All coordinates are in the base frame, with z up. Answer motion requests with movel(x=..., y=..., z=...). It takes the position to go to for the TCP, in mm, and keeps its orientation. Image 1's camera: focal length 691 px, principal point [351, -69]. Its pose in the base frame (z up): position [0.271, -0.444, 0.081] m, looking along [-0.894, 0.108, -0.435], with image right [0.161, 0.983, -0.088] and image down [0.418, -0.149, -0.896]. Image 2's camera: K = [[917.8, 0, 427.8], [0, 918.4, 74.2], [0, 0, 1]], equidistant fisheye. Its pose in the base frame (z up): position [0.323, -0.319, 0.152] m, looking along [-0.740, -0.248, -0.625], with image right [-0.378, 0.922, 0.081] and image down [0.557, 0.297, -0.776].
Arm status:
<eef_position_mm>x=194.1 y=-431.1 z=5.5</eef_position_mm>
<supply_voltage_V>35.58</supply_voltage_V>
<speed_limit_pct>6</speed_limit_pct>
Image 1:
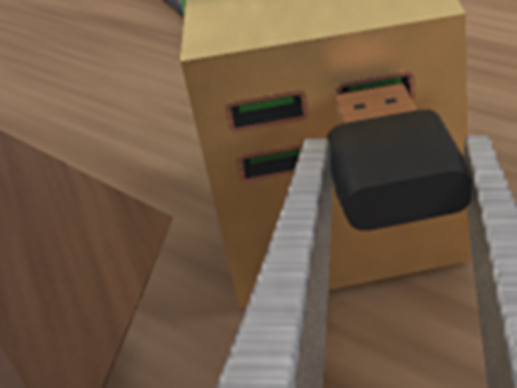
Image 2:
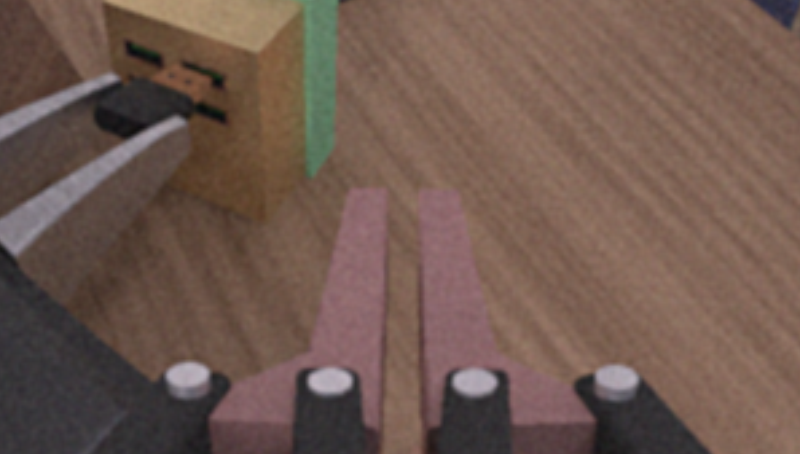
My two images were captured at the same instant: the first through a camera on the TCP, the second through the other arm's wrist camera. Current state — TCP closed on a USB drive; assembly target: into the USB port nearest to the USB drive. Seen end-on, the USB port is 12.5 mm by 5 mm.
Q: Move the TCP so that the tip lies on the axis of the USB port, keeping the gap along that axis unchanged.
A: movel(x=194.1, y=-429.5, z=4.4)
